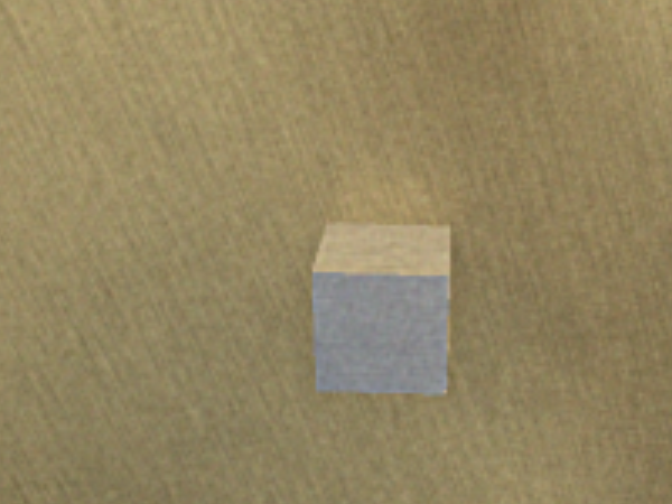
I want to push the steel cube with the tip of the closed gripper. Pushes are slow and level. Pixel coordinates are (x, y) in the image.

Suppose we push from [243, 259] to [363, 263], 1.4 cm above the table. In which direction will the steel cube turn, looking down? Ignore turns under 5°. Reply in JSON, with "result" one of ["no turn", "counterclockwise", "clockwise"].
{"result": "clockwise"}
